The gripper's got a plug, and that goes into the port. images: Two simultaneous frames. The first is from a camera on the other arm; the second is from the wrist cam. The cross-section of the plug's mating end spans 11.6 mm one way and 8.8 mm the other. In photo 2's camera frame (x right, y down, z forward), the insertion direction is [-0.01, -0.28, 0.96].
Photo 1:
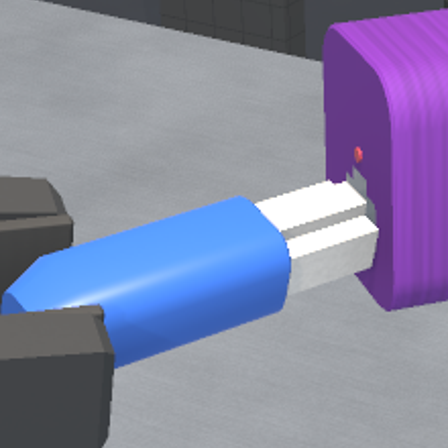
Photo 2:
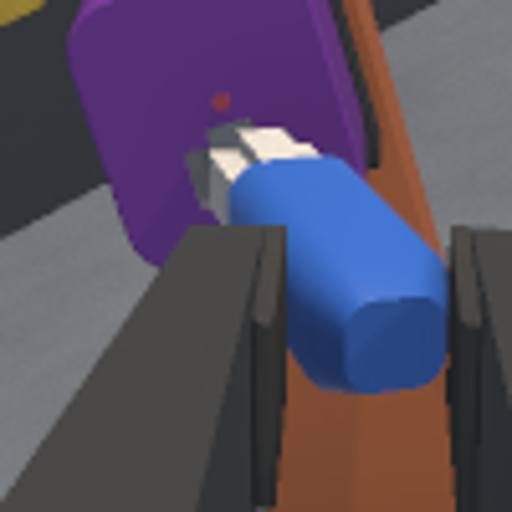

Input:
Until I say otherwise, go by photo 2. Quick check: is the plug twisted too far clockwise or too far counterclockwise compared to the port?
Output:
clockwise
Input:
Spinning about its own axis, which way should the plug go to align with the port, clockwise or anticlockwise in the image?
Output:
It should go anticlockwise.
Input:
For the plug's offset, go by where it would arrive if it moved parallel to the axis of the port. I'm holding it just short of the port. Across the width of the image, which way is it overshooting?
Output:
To the right.
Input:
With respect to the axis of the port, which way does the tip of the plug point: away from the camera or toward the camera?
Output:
away
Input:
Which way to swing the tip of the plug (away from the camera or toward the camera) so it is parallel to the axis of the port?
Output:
toward
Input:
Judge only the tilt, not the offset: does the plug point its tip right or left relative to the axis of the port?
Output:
left
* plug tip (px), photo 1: (351, 223)
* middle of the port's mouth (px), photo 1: (360, 211)
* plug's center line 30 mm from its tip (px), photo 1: (162, 285)
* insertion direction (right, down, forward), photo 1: [0.92, -0.17, 0.35]
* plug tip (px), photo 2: (258, 174)
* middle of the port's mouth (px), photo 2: (242, 168)
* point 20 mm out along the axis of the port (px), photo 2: (231, 242)
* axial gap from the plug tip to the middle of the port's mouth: 2 mm
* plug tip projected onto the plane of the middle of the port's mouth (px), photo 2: (259, 167)
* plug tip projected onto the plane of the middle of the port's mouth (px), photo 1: (365, 220)
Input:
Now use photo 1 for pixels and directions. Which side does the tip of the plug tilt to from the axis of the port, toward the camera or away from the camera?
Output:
away
